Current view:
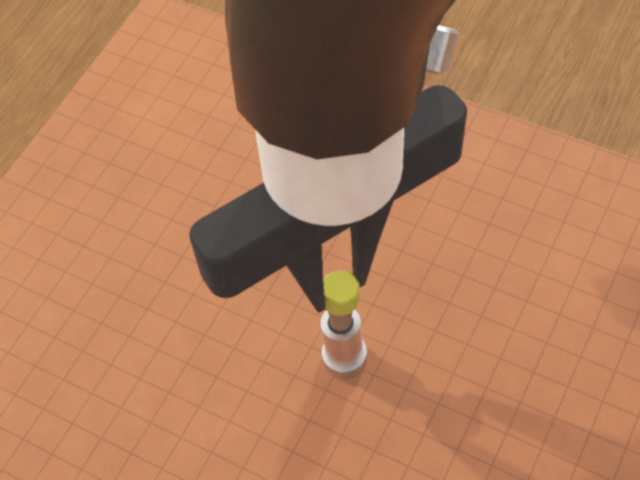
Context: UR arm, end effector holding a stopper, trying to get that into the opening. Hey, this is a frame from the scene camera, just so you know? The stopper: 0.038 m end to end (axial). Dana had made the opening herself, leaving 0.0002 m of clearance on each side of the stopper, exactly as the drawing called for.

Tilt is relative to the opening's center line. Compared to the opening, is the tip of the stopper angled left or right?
Left.
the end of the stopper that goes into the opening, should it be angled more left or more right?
right
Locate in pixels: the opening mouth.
(340,322)
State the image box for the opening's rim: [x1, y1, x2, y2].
[327, 310, 353, 334]
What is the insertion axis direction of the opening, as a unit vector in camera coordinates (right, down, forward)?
[0.07, 0.51, 0.85]
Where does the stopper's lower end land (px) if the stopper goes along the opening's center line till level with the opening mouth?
(340,322)
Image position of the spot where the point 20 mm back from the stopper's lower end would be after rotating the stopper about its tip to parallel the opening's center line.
(338,304)
